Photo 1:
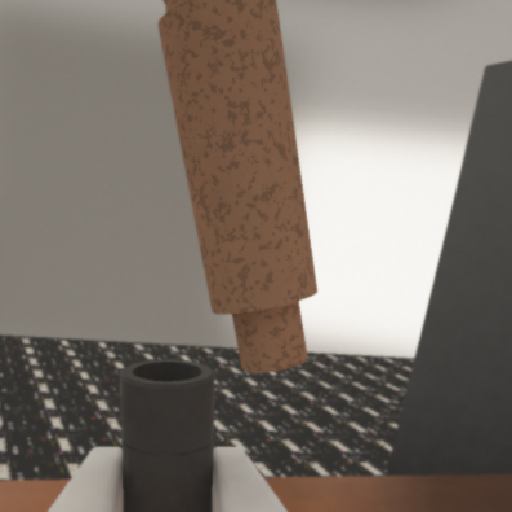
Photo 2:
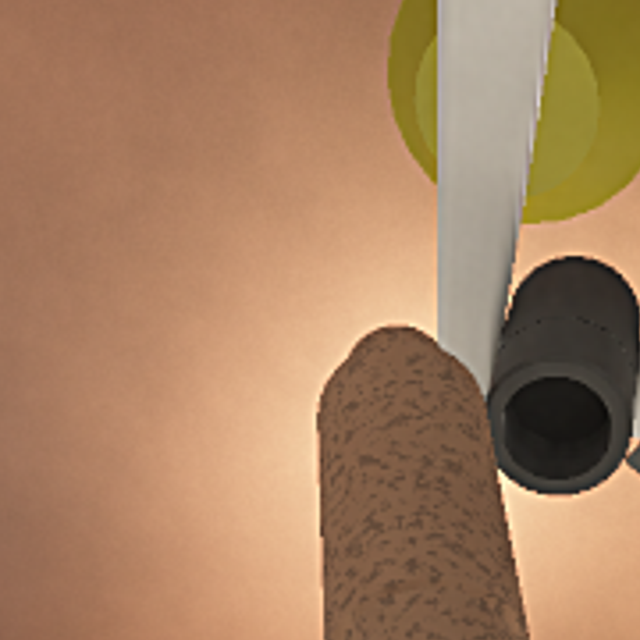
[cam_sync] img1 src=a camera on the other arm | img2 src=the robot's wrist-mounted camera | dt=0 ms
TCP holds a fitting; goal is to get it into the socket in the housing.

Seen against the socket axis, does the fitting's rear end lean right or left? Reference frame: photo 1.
Left
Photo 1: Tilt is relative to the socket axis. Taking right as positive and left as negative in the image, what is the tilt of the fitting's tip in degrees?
12.0°
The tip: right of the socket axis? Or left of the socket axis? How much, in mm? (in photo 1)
13 mm right
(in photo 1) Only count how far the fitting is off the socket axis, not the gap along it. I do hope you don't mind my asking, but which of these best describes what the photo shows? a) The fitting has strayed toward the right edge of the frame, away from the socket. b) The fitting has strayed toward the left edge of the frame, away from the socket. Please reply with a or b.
a
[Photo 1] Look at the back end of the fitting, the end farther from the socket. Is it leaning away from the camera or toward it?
Away
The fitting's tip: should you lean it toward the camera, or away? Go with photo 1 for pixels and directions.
away
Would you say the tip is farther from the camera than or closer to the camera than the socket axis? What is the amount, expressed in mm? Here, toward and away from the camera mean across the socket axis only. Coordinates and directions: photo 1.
2 mm closer
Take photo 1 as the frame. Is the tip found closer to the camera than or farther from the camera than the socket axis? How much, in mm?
2 mm closer
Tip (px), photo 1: (274, 363)
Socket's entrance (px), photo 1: (167, 371)
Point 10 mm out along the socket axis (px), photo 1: (167, 288)
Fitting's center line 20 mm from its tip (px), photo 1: (245, 185)
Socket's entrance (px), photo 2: (556, 429)
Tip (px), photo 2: (396, 370)
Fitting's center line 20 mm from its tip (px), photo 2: (412, 510)
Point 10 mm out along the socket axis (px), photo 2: (546, 485)
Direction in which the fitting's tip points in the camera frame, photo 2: [-0.10, -0.61, 0.79]
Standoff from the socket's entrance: 2 mm
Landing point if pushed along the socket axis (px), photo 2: (399, 361)
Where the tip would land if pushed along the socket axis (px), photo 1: (273, 378)
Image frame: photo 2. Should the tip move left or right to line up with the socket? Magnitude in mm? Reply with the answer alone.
13 mm right
